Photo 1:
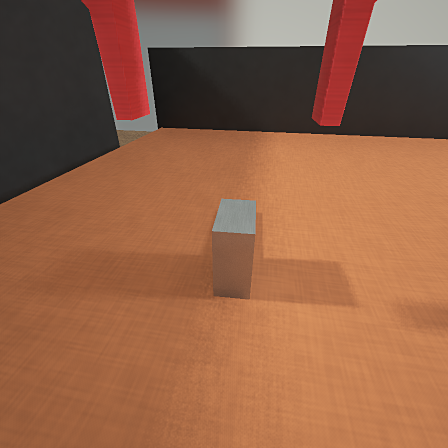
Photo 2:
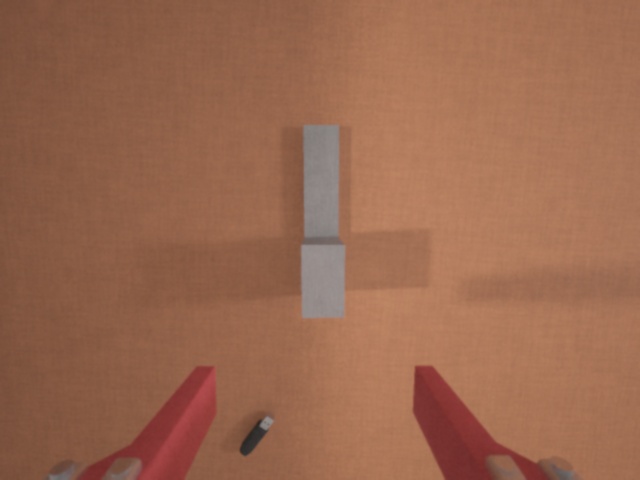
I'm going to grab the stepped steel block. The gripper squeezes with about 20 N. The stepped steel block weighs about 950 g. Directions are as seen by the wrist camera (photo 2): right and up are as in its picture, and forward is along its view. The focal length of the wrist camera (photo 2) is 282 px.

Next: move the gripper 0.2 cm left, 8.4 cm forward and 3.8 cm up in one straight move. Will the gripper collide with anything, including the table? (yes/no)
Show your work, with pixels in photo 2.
Path of the gripper's tip: [315, 389] to [314, 279]
Height above the table: 13.5 cm to 4.8 cm
Nothing is in the way.
Answer: no

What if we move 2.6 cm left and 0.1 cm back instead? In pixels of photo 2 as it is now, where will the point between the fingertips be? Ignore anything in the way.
[256, 391]

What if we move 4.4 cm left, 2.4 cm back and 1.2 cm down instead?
[191, 458]

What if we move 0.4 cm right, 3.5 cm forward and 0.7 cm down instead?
[322, 369]

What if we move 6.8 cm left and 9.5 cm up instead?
[161, 177]

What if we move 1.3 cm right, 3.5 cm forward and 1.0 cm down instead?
[339, 374]

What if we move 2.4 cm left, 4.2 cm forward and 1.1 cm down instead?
[275, 370]

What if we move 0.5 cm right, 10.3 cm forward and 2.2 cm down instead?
[324, 349]
